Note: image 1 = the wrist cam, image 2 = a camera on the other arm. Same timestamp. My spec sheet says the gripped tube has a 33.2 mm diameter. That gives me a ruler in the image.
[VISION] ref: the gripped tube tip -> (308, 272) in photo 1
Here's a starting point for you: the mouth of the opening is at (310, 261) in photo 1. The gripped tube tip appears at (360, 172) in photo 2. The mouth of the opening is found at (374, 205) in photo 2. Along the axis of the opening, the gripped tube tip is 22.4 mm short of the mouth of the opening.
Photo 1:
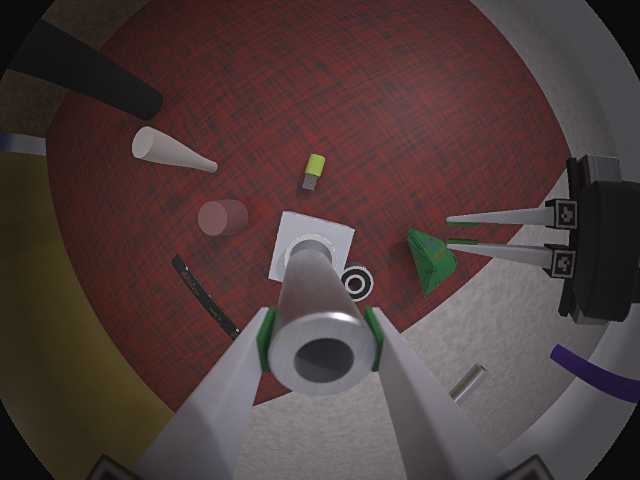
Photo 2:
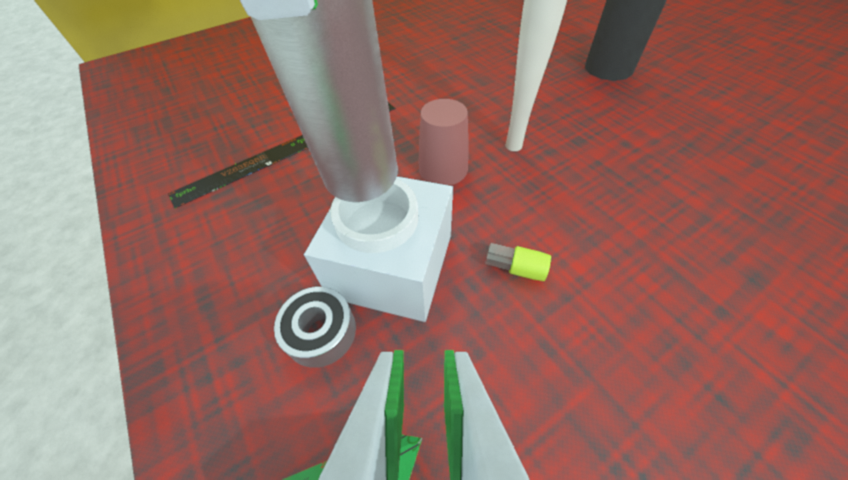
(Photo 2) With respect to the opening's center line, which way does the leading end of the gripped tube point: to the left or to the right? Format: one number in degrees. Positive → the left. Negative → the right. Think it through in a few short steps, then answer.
Leading end at (360, 172)
50 mm back along its center line: (330, 67)
If it were straight, that would be at (333, 59)
The difference has a component of 4.7 px to the left
At about 3.11 px/mm, that's 4.7 / 3.11 = 1.5 mm
Its tail end leans asin(1.5 / 50) = 2° that way, so its leading end points to the right
So: -2

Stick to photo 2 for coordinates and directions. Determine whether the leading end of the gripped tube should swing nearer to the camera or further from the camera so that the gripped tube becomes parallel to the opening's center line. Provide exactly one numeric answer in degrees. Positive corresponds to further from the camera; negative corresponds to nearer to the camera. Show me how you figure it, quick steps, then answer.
Leading end at (360, 172)
50 mm back along its center line: (330, 67)
If it were straight, that would be at (333, 59)
The difference has a component of 6.6 px nearer to the camera
At about 1.53 px/mm, that's 6.6 / 1.53 = 4.3 mm
Its tail end leans asin(4.3 / 50) = 5° that way, so its leading end points further from the camera
So: -5

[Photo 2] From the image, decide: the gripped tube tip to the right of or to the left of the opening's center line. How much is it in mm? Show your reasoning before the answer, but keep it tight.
Leading end at (360, 172), opening at (374, 205)
Gap along the axis ≈ 22.4 mm
Pushed straight in, it lands at (368, 205)
Its miss has a component of 5.1 px to the left
Scale that way ≈ 2.03 px/mm
Offset = 5.1 / 2.03 = 2.5 mm
So: Left, 2.5 mm

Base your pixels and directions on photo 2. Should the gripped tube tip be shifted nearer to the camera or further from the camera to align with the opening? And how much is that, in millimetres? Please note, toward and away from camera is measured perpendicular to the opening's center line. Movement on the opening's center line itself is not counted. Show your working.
Photo 2: leading end at (360, 172), opening at (374, 205)
Photo 1: leading end at (308, 272), opening at (310, 261)
Let g be the gap along the axis, d the offset away from photo 2's camera, and s the offset to the right in photo 2
s ≈ -2.5 mm
In photo 2 it looks 15.7 mm out along the axis: 0.68 g + 0.74 d + 0.01 s = 15.7
In photo 1 it looks 0.5 mm across the axis (right is positive): -0.89 d - 0.46 s = 0.5
Solving: g = 22.3 mm, d = 0.7 mm
So: Nearer, 0.7 mm

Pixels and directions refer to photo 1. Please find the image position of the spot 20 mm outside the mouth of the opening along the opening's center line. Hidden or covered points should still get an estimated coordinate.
(309, 267)

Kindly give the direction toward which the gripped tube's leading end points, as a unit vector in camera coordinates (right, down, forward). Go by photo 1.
[-0.09, -0.13, 0.99]

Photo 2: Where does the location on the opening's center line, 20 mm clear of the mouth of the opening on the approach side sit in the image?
(367, 176)

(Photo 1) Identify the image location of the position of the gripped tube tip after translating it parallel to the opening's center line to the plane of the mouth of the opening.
(310, 264)
